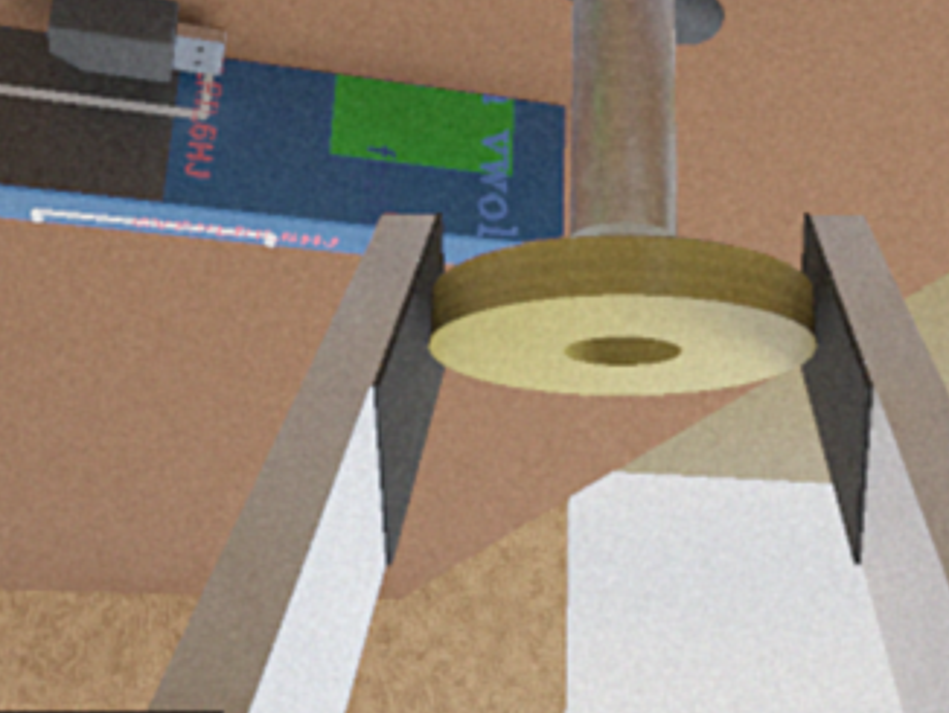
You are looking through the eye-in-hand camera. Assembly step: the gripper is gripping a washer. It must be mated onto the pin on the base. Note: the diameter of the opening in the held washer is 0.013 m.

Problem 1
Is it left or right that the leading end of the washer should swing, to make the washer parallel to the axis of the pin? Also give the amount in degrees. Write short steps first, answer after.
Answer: Leading end at (622, 296)
10 mm back along its center line: (623, 386)
If it were straight, that would be at (622, 386)
The difference has a component of 0.2 px right
At about 9.35 px/mm, that's 0.2 / 9.35 = 0.0 mm
Its rear end leans asin(0.0 / 10) = 0° that way
Answer: 0 degrees

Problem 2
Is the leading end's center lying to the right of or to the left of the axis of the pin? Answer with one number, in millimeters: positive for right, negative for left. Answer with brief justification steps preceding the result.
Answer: Leading end at (622, 296), pin at (623, 241)
Gap along the axis ≈ 6.4 mm
Pushed straight on, it lands at (622, 241)
Its miss has a component of 0.6 px left
Scale that way ≈ 8.99 px/mm
Offset = 0.6 / 8.99 = 0.1 mm
Answer: -0.1

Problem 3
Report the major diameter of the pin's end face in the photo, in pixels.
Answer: 108

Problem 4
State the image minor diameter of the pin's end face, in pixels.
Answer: 36

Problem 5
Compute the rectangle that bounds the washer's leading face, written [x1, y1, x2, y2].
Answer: [433, 233, 812, 345]

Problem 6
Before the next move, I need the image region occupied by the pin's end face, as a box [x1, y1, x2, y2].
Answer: [569, 222, 677, 259]

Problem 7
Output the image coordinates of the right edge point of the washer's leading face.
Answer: (811, 296)

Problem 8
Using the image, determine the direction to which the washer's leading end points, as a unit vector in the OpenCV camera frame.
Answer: [0.00, -0.93, 0.36]

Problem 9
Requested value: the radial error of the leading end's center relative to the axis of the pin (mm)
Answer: 0.1
